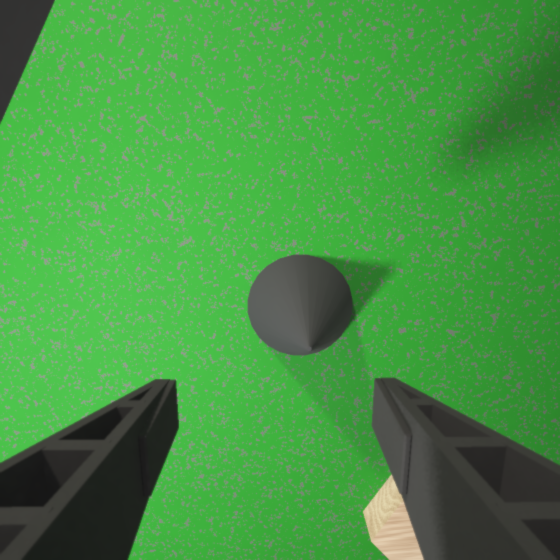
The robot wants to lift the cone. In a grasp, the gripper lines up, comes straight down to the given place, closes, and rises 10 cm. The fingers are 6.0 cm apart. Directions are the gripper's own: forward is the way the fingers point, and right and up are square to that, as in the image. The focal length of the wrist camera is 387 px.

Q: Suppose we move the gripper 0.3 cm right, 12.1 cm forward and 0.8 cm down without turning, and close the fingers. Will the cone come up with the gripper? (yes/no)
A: no
